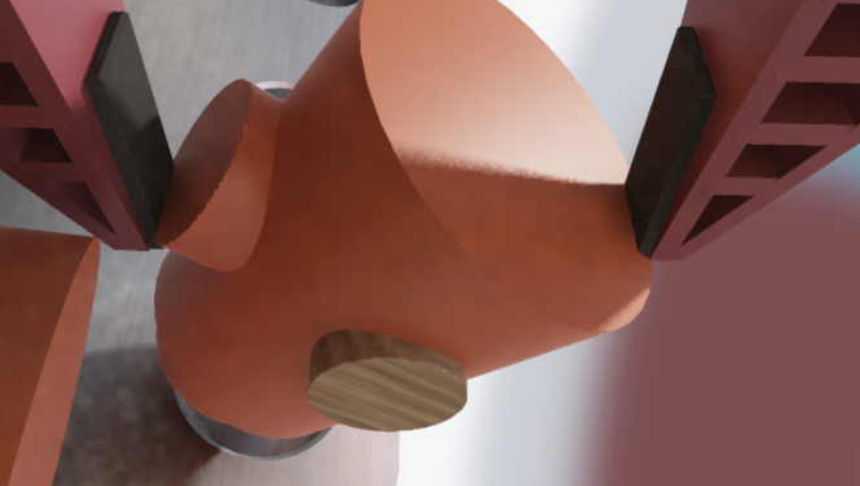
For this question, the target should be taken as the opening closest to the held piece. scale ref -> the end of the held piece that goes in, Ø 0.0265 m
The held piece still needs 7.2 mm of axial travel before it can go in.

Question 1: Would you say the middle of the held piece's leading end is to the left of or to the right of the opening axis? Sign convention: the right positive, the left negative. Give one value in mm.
-7

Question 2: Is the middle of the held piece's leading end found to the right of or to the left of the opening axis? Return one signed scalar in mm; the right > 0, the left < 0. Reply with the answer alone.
-7

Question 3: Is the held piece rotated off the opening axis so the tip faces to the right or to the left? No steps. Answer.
left
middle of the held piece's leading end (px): (229, 349)
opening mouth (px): (261, 378)
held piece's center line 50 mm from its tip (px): (440, 198)
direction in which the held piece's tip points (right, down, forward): [-0.67, 0.44, 0.60]
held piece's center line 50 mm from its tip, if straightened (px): (313, 145)
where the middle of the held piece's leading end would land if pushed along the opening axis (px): (221, 369)
